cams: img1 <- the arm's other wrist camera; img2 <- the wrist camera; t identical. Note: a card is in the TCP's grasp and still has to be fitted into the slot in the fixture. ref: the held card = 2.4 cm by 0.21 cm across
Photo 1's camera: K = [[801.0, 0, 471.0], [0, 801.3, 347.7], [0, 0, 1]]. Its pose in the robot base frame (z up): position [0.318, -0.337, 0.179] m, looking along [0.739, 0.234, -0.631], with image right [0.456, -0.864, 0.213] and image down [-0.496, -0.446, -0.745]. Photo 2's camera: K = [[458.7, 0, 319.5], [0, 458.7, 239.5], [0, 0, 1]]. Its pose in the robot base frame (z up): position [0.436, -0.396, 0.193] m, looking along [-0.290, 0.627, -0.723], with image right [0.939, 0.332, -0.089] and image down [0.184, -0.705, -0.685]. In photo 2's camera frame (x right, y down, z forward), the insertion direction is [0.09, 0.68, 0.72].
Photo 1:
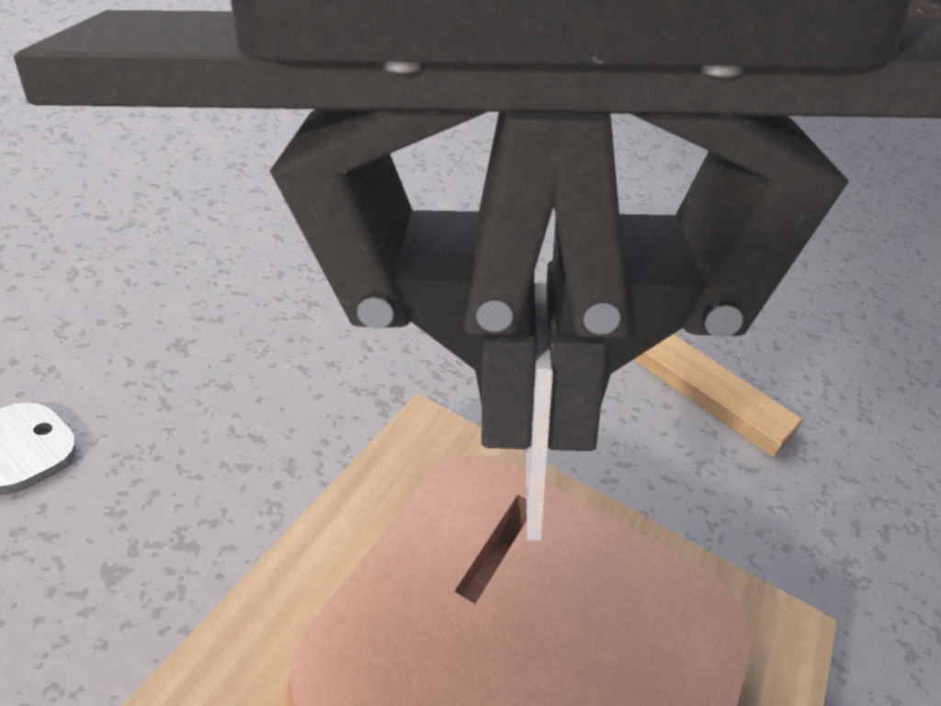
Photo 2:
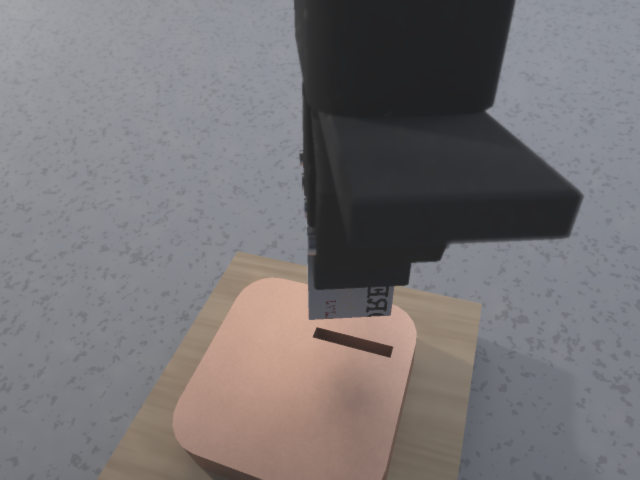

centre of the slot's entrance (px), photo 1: (498,545)
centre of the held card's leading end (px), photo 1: (532,486)
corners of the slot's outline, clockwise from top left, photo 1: (517,494), (536,504), (475,604), (453,591)
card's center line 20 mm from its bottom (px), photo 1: (538,389)
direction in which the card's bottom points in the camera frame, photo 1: [0.00, 0.83, 0.55]
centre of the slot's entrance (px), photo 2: (352,341)
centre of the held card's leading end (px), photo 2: (349,315)
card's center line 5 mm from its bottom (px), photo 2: (350,302)
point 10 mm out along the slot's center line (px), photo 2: (351,324)
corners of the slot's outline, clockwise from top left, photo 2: (316,327), (393,346), (390,357), (312,337)
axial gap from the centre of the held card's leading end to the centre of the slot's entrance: 17.5 mm
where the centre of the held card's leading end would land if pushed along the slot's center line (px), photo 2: (351,346)
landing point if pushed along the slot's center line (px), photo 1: (507,548)
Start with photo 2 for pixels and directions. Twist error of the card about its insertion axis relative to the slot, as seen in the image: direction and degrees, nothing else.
counterclockwise 24°
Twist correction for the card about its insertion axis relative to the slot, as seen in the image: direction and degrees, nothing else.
clockwise 24°
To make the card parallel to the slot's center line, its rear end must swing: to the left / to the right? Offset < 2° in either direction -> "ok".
left
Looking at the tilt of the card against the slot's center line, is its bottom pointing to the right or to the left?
left
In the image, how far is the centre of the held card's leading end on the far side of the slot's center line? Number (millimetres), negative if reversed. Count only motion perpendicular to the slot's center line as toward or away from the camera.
-1.7
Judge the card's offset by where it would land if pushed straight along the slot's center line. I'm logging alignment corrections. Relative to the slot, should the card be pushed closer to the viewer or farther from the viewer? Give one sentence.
It should be pushed farther from the viewer.
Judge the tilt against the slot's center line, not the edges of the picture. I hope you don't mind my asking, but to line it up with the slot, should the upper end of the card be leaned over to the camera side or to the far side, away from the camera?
Camera side
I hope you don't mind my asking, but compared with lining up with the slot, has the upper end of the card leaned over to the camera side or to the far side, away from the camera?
Far side
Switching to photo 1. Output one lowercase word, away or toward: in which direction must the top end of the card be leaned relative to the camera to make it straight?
toward
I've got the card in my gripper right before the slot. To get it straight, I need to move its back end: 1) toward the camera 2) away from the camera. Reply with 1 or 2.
1
